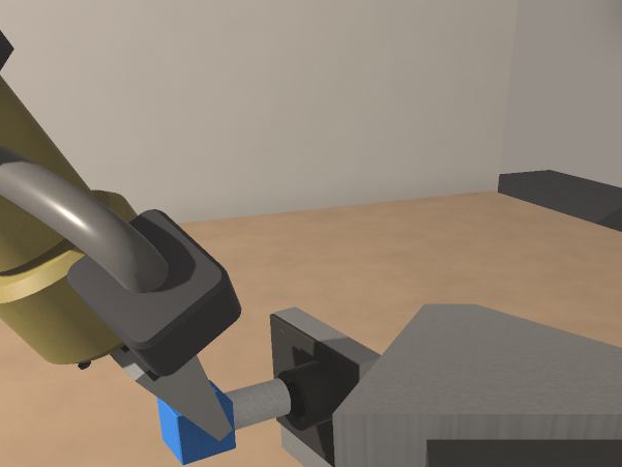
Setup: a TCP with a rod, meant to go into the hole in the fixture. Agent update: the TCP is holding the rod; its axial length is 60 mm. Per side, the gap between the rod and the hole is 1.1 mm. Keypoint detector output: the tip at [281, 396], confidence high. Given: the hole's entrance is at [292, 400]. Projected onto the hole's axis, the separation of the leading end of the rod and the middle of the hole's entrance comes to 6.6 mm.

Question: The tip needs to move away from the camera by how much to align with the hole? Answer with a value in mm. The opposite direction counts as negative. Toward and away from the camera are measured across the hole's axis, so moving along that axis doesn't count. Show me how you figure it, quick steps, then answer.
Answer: Tip at [281, 396], hole at [292, 400]
Gap along the axis ≈ 6.6 mm
Pushed straight in, it lands at [292, 392]
Its miss has a component of 2.6 px nearer to the camera
Scale that way ≈ 0.84 px/mm
Offset = 2.6 / 0.84 = 3.1 mm
Answer: 3.1

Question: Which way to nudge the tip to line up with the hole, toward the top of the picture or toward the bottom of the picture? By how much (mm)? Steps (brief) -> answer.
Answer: Tip at [281, 396], hole at [292, 400]
Gap along the axis ≈ 6.6 mm
Pushed straight in, it lands at [292, 392]
Its miss has a component of 7.8 px toward the top of the picture
Scale that way ≈ 1.88 px/mm
Offset = 7.8 / 1.88 = 4.1 mm
Answer: 4.1 mm down

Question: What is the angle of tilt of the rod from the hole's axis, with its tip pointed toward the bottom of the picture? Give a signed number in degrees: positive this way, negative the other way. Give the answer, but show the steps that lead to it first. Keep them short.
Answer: Tip at [281, 396]
50 mm back along its center line: [189, 423]
If it were straight, that would be at [191, 427]
The difference has a component of 4.6 px toward the top of the picture
At about 2.08 px/mm, that's 4.6 / 2.08 = 2.2 mm
Its tail end leans asin(2.2 / 50) = 3° that way, so its tip points toward the bottom of the picture
Answer: 3
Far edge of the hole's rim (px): [284, 403]
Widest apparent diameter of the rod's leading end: 37 px
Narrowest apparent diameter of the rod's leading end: 15 px
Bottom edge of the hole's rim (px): [299, 419]
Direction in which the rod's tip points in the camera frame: [0.80, -0.24, 0.55]
